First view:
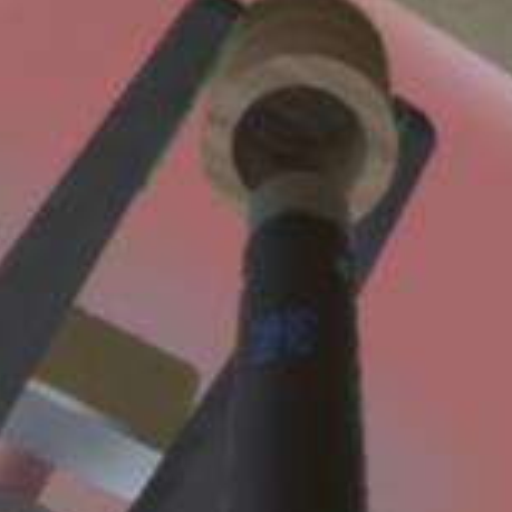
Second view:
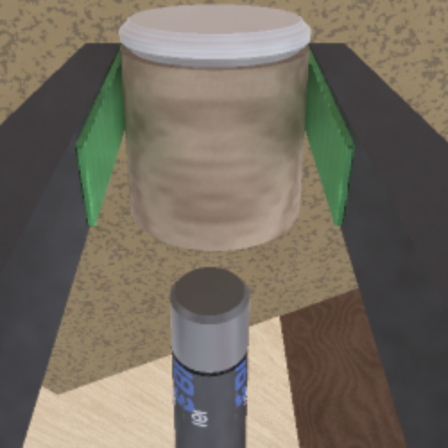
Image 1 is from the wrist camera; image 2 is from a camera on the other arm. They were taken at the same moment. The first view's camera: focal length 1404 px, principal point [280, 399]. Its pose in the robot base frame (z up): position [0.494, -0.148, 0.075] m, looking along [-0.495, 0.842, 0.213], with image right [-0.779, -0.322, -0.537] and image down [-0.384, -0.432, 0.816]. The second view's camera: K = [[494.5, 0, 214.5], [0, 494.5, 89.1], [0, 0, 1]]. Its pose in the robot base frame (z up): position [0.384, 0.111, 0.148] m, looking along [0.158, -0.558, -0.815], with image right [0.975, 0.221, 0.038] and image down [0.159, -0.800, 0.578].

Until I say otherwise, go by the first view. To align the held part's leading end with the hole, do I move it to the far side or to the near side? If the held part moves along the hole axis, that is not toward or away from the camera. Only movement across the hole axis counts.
Near side
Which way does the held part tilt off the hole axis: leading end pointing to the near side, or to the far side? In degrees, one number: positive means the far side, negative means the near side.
0
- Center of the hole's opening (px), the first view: [299, 150]
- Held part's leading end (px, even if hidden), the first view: [299, 217]
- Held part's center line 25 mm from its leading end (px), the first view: [298, 309]
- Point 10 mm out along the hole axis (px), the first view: [298, 179]
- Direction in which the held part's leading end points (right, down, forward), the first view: [0.02, -0.57, 0.82]
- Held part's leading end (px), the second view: [209, 289]
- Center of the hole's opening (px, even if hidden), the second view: [215, 199]
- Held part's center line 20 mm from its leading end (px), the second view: [210, 372]
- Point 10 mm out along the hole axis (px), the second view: [215, 247]
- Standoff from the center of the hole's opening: 18.3 mm
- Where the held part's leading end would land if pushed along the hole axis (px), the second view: [209, 203]
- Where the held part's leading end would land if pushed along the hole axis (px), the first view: [299, 160]
